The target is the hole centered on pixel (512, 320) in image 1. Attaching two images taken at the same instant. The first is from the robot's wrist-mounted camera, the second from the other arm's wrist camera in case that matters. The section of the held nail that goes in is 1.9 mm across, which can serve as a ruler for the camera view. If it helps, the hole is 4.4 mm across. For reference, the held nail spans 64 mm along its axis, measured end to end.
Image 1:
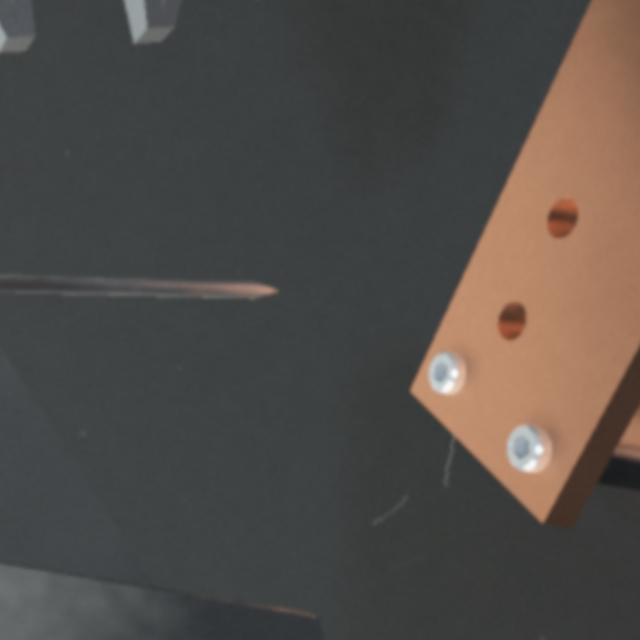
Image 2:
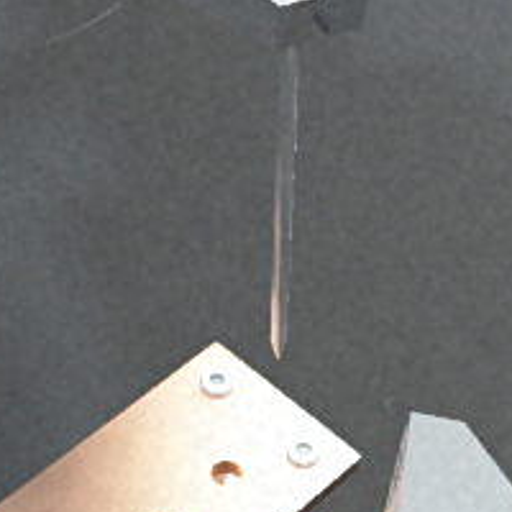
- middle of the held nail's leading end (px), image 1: (277, 290)
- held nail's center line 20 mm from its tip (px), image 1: (112, 286)
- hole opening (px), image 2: (226, 473)
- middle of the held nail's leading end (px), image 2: (278, 357)
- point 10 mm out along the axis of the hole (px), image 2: (230, 428)
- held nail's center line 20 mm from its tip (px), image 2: (283, 213)
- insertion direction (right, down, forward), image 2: [-0.12, 0.53, 0.84]
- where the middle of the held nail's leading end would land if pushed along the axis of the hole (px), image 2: (263, 478)
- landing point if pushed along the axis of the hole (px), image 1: (480, 328)
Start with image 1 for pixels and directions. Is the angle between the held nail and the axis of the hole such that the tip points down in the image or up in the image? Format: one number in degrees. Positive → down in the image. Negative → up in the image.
-8.0
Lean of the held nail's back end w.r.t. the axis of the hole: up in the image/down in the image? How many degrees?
8.0 degrees down
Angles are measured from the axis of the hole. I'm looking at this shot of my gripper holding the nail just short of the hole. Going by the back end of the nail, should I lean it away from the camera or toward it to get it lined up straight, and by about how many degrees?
Away from the camera, 6.5°
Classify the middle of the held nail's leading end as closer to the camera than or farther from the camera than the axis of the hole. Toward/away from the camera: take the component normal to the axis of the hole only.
farther
